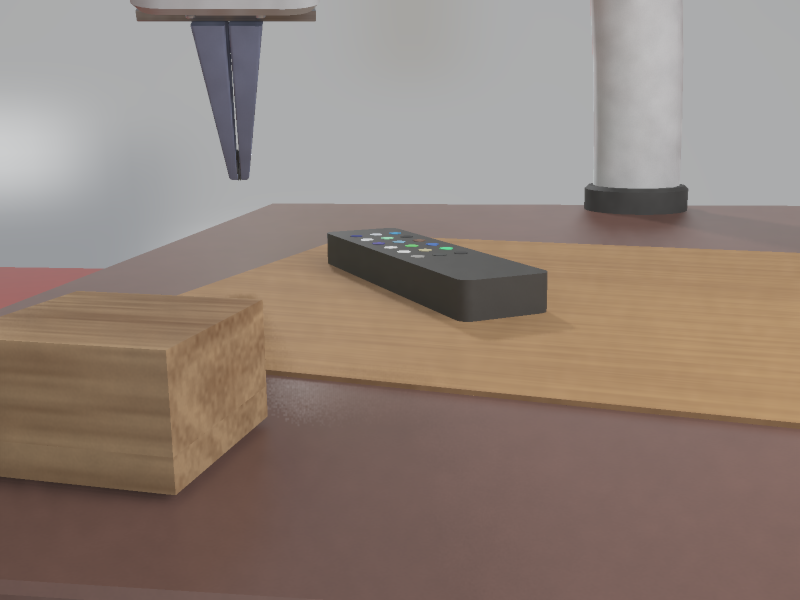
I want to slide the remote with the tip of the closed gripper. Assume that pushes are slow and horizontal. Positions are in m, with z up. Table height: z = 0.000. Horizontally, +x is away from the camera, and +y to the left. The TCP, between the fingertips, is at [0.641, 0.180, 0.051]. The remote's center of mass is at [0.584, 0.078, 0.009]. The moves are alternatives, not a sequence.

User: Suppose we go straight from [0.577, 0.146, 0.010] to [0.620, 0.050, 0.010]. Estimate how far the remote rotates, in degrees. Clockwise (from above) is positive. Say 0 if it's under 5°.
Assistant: 42

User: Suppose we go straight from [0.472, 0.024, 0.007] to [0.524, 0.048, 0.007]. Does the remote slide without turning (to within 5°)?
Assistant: Yes.

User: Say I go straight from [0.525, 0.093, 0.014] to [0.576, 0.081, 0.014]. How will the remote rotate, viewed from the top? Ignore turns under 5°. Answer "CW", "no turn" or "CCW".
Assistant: CCW

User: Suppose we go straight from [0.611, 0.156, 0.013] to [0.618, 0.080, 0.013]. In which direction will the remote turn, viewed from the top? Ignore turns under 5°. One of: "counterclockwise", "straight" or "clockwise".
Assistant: clockwise
